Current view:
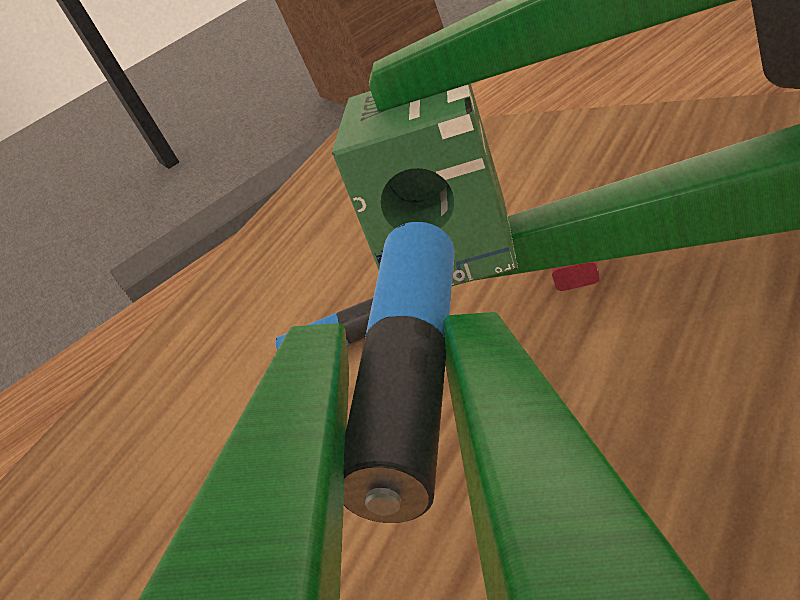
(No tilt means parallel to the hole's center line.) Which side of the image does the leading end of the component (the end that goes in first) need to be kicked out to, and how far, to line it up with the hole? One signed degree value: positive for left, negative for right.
4°

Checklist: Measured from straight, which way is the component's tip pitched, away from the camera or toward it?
The tip is pitched 9° toward the camera.

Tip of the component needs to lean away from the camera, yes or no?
Yes

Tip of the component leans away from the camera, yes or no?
No
